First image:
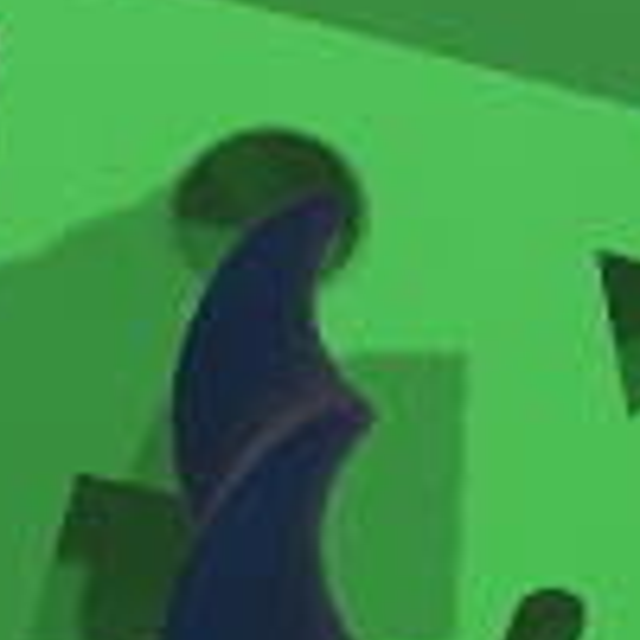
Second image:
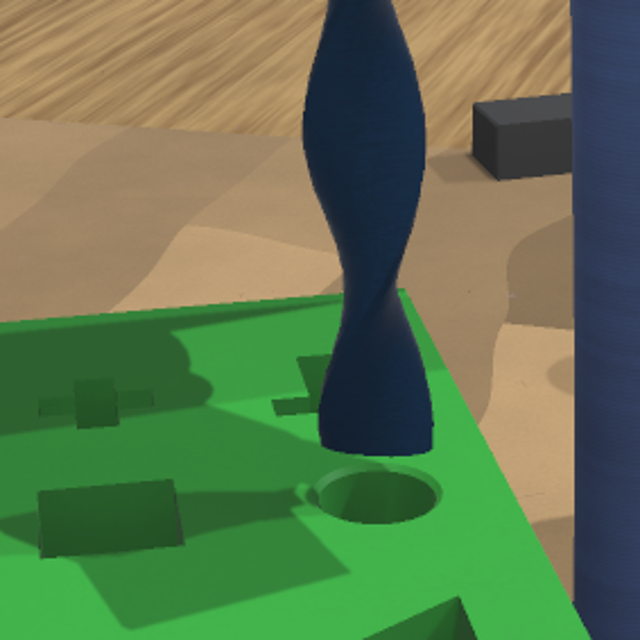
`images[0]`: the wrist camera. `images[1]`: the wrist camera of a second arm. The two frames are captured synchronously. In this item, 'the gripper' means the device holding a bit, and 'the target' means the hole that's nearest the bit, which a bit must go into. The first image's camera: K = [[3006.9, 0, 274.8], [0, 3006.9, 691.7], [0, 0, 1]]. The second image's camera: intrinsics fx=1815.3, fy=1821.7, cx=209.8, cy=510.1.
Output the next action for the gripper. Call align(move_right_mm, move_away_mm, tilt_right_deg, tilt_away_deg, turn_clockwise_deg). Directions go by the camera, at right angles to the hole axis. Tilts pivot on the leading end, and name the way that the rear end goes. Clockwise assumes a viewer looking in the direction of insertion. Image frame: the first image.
align(0.1, 0.0, 4, 1, 0)

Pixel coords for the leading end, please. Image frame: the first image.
x=273, y=259

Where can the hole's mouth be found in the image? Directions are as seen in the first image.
x=268, y=223

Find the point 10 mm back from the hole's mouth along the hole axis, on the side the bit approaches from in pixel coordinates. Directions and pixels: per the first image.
x=279, y=286

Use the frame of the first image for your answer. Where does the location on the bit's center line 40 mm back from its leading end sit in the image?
x=273, y=559

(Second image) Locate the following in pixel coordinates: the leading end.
x=376, y=446

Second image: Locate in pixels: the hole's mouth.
x=377, y=492

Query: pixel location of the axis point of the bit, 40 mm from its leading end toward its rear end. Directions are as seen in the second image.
x=361, y=73

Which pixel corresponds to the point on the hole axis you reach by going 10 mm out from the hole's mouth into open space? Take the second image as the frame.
x=376, y=410

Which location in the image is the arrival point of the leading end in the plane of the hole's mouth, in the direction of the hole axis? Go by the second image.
x=376, y=492

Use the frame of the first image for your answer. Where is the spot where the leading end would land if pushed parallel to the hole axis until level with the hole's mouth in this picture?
x=267, y=224

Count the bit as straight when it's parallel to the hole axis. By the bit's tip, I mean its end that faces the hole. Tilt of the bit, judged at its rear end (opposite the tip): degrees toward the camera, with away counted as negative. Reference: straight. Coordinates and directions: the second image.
-3.8°

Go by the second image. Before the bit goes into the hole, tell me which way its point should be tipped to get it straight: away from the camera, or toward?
Away

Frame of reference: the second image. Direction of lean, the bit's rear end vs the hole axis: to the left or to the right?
left
